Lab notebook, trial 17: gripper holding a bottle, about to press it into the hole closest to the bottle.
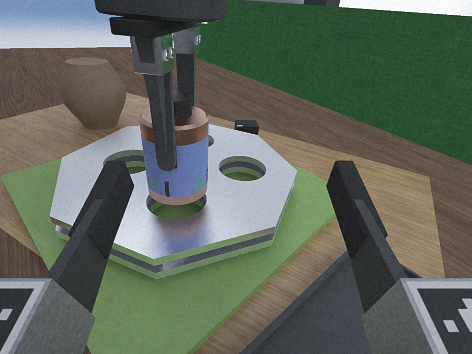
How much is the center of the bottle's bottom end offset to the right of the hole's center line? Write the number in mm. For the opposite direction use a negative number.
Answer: 1.7
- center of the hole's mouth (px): (177, 199)
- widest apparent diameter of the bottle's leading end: 54 px
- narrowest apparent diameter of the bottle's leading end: 31 px
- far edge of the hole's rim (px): (176, 182)
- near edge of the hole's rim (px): (178, 219)
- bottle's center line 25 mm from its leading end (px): (177, 161)
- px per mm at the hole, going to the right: 1.2
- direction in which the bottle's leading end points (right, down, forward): [-0.07, 0.83, 0.55]
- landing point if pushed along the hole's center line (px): (179, 198)
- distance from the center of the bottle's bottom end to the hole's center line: 1.7 mm
